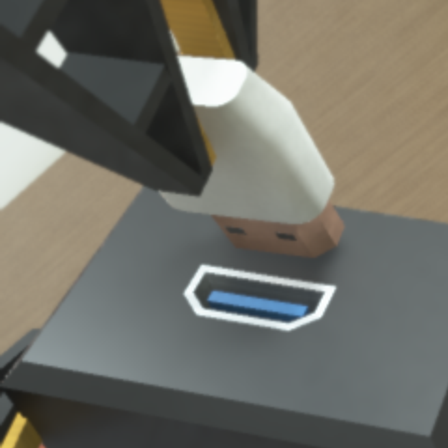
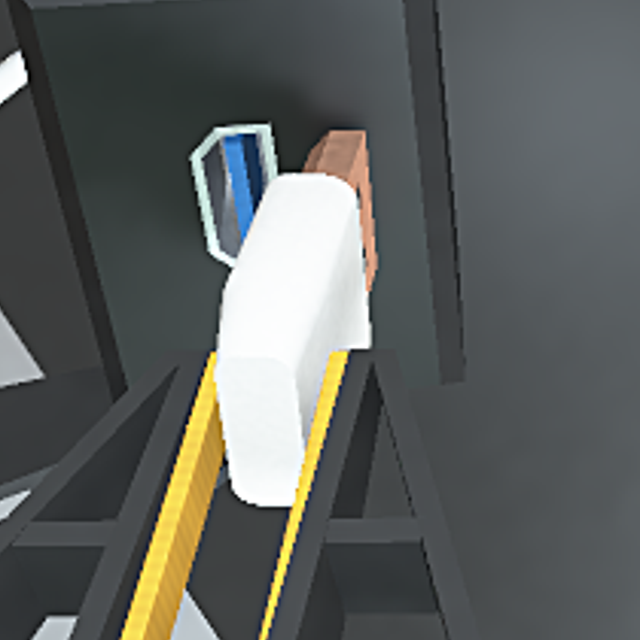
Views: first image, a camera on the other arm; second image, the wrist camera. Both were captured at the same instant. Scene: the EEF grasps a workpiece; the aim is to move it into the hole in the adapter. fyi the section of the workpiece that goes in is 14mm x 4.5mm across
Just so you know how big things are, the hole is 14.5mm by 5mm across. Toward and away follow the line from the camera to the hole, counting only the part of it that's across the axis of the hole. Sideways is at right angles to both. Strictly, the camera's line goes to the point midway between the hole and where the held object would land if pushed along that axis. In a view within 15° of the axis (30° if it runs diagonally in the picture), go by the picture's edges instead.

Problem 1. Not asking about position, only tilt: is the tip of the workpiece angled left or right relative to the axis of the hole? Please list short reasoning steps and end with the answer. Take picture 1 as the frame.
Tip at (282, 237)
20 mm back along its center line: (208, 128)
If it were straight, that would be at (238, 104)
The difference has a component of 36.3 px left
At about 10.51 px/mm, that's 36.3 / 10.51 = 3.5 mm
Its tail end leans asin(3.5 / 20) = 10° that way, so its tip points right
Answer: Right
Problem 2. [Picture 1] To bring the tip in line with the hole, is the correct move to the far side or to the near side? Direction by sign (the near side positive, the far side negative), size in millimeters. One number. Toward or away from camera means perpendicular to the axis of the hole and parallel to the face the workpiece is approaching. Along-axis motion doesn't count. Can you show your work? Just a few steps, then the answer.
Picture 1: tip at (282, 237), hole at (255, 298)
Picture 2: tip at (344, 197), hole at (241, 202)
Let g be the gap along the axis, d the offset away from picture 1's camera, and s the offset to the right in picture 1
s ≈ 4.9 mm
In picture 1 it looks 5.5 mm out along the axis: 0.67 g + 0.74 d - 0.02 s = 5.5
In picture 2 it looks -0.9 mm out along the axis: 0.65 g - 0.58 d + 0.49 s = -0.9
Solving: g = 0.9 mm, d = 6.7 mm
Answer: 6.7
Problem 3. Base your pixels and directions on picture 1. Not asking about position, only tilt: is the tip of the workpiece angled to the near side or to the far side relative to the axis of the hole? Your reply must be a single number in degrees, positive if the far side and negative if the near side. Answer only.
5
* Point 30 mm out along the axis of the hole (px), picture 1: (173, 88)
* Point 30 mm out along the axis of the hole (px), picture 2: (213, 485)
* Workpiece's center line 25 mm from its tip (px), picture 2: (271, 407)
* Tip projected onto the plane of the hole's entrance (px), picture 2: (344, 190)
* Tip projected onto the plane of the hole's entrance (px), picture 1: (284, 242)
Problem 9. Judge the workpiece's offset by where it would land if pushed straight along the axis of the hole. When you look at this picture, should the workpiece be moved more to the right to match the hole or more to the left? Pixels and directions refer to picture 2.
left
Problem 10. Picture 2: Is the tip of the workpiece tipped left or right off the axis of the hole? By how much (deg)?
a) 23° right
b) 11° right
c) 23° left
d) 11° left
b
